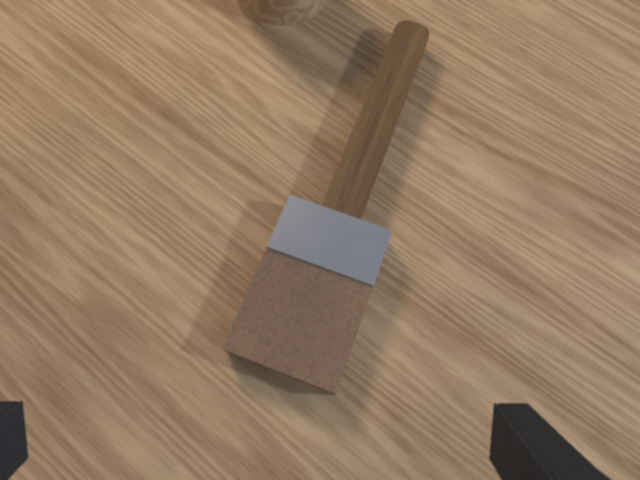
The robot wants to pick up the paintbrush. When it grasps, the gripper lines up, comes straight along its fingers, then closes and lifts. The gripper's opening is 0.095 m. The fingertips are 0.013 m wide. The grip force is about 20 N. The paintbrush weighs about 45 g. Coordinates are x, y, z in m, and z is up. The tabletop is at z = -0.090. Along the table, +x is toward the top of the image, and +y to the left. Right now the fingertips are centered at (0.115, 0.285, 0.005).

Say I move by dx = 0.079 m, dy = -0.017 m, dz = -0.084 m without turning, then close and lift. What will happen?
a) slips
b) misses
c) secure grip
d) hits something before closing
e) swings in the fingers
c

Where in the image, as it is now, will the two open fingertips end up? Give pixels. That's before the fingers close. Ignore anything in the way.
(218, 225) and (436, 228)

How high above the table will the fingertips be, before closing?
0.010 m
